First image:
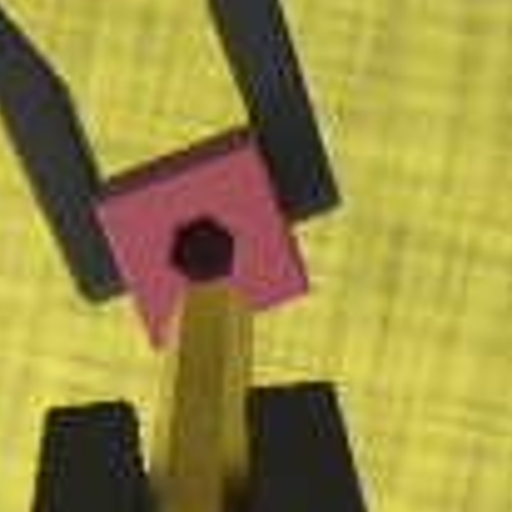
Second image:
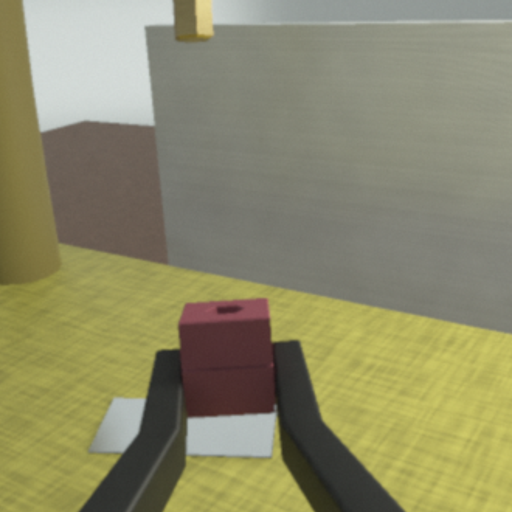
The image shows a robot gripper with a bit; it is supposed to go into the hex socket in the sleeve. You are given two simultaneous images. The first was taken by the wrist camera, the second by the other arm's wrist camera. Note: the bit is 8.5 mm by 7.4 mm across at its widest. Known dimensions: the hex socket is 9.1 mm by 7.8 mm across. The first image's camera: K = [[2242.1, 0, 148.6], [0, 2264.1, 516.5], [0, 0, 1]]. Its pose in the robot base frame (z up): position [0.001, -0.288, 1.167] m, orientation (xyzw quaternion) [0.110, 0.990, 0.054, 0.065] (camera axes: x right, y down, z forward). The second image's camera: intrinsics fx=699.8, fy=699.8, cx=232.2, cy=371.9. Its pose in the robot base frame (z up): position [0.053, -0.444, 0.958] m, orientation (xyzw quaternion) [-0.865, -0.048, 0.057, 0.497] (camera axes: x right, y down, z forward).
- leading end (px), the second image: [193, 39]
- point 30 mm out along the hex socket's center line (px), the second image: [215, 181]
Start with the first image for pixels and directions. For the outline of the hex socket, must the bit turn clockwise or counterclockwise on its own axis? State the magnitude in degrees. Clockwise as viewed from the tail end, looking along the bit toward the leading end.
counterclockwise, 15 degrees
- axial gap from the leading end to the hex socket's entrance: 59.0 mm
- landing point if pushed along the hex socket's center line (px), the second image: [216, 313]
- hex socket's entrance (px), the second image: [225, 309]
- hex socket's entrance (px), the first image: [203, 250]
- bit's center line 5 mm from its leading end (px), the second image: [192, 13]
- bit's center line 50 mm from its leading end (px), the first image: [200, 482]
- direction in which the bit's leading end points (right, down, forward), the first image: [0.04, -0.33, 0.94]
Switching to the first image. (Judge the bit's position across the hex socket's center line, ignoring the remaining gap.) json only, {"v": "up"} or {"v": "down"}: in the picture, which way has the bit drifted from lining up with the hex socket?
{"v": "up"}
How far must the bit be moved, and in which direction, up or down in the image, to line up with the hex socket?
3.4 mm down
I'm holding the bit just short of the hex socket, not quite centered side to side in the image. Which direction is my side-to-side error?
Rightward.
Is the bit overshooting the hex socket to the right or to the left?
right
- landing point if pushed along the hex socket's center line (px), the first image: [210, 222]
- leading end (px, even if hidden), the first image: [210, 319]
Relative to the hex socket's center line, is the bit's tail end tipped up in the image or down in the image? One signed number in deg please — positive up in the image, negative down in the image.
-3
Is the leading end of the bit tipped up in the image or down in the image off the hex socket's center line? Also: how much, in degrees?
up, 3 degrees
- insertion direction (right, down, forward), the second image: [0.07, 0.94, 0.33]
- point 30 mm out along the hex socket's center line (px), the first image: [202, 296]
